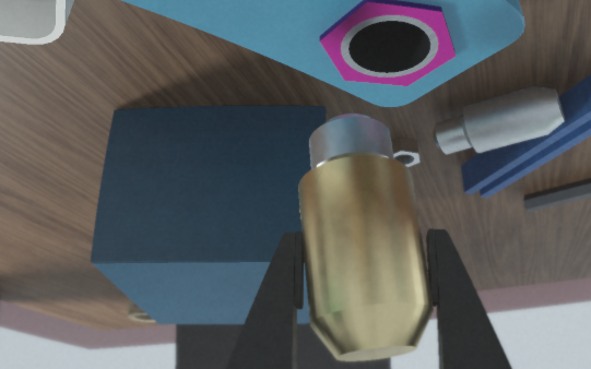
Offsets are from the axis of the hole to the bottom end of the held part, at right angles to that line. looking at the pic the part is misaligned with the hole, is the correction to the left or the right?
to the right
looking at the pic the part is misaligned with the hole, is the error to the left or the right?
to the left
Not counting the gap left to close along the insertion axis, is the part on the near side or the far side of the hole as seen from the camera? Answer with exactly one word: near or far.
far
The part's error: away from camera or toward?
Away from the camera.
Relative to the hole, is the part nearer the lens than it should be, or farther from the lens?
Farther
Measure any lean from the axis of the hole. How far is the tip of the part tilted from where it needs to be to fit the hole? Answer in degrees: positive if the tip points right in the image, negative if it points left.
-4°
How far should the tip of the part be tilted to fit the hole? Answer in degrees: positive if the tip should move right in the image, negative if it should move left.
+4°
